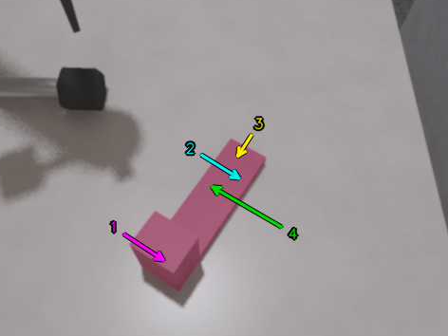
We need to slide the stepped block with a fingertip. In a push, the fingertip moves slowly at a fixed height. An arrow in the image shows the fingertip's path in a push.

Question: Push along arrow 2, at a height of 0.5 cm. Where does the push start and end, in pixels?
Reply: From (201, 155) to (238, 178)

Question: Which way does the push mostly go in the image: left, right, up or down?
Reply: right

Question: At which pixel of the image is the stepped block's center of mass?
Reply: (190, 226)

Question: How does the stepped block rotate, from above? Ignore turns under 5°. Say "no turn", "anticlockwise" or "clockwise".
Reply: clockwise
